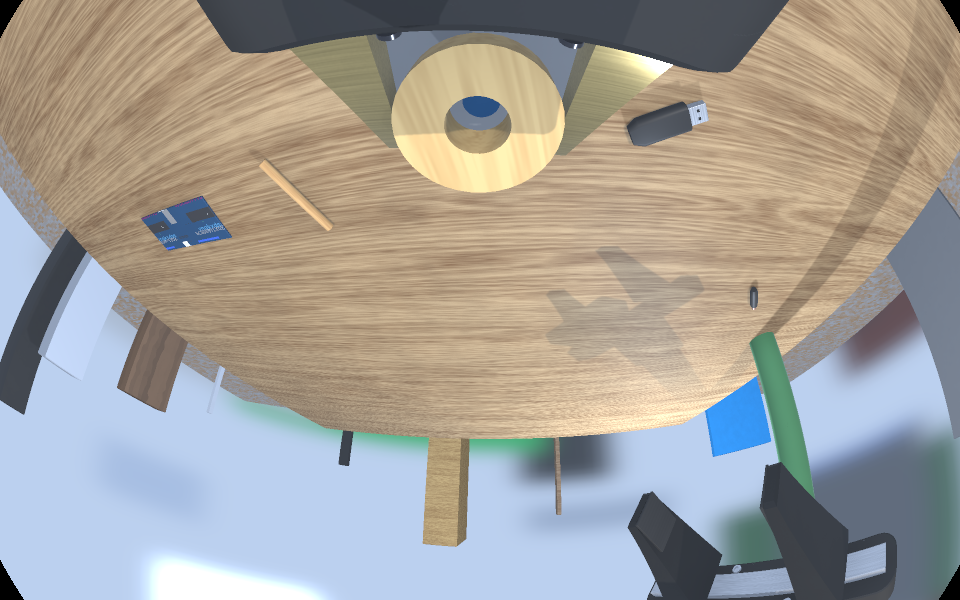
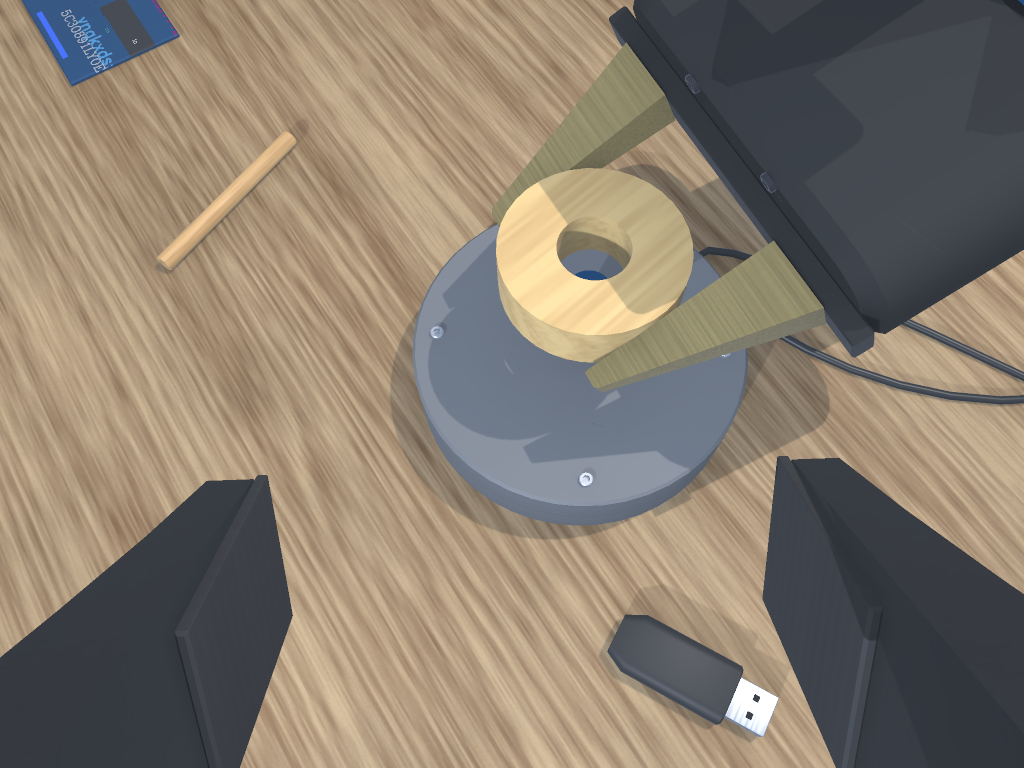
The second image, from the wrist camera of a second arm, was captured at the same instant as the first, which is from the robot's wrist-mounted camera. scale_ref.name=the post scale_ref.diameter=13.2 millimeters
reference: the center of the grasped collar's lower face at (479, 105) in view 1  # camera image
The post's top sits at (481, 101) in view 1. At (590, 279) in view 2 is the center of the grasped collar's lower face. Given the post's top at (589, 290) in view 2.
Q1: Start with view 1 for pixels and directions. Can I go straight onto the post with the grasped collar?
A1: Yes. It's lined up and straight, so slide it straight on.
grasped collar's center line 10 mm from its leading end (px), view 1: (478, 117)
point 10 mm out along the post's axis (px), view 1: (480, 112)
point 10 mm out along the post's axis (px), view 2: (591, 271)
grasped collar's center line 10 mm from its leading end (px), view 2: (592, 260)
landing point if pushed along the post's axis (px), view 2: (589, 287)
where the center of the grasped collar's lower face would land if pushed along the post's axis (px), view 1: (479, 100)
